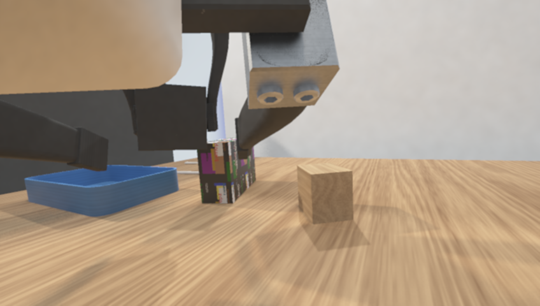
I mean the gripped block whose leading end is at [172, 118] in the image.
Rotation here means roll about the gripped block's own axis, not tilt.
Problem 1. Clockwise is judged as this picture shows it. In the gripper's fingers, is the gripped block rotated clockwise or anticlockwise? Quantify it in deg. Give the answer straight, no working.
clockwise, 4.0 degrees

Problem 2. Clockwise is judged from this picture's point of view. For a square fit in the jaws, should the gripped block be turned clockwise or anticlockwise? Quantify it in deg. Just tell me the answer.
anticlockwise, 4.0 degrees

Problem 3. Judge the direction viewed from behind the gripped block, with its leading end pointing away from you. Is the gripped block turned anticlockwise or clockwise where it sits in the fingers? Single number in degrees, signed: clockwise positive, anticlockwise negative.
-4.0

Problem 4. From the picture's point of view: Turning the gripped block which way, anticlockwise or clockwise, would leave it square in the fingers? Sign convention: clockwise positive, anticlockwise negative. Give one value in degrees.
-4.0
